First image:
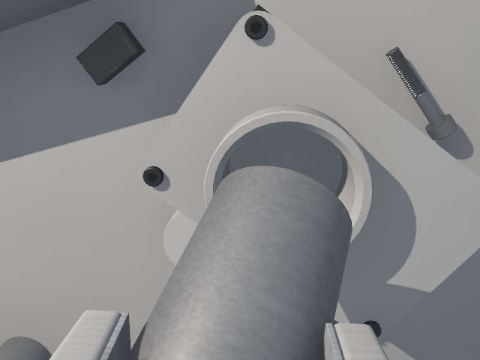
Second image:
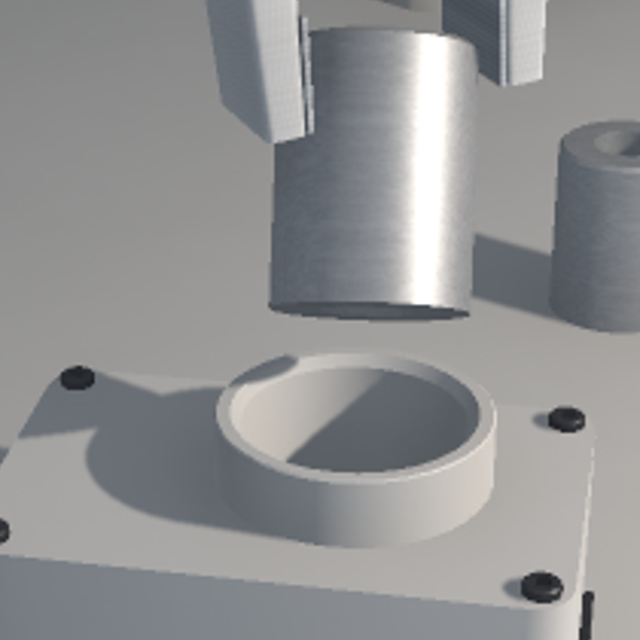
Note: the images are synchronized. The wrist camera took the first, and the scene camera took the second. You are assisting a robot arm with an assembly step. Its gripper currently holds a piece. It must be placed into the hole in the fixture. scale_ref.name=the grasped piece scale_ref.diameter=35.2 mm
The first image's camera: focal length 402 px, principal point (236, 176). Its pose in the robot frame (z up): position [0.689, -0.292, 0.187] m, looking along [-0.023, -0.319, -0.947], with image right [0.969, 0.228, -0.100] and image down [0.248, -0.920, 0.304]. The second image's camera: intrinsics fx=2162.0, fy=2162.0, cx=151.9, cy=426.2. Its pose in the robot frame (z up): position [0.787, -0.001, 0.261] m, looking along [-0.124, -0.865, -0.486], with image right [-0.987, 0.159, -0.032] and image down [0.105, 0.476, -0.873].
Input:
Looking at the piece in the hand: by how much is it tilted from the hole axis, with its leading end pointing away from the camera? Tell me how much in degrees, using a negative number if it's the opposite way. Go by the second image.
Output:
-32
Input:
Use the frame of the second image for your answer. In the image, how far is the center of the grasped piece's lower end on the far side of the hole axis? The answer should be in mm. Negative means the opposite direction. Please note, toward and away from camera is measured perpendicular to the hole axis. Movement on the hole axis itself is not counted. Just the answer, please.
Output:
-0.4
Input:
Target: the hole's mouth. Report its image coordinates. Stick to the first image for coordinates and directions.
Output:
(286, 195)
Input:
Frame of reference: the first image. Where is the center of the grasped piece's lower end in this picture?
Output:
(280, 217)
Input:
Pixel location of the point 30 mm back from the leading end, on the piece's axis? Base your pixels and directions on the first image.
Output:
(240, 327)
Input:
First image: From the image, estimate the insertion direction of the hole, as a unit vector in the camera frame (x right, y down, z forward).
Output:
[0.10, -0.30, 0.95]
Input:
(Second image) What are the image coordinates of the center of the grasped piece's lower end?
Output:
(369, 311)
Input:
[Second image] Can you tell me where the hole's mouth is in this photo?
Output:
(354, 410)
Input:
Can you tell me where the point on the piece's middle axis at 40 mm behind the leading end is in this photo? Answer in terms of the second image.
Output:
(377, 84)
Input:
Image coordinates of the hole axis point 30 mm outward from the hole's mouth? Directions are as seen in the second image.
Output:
(356, 257)
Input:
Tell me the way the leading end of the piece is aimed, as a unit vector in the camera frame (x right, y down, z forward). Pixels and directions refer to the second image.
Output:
[-0.04, 1.00, -0.04]
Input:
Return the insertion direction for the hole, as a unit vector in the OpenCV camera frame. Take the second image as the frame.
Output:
[0.03, 0.87, 0.49]
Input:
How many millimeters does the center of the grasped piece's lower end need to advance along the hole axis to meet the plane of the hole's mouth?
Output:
19.9 mm
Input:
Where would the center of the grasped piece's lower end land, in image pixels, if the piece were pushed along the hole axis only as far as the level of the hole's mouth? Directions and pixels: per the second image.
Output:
(367, 411)
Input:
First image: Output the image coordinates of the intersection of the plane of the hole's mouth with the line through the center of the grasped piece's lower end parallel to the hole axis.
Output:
(280, 190)
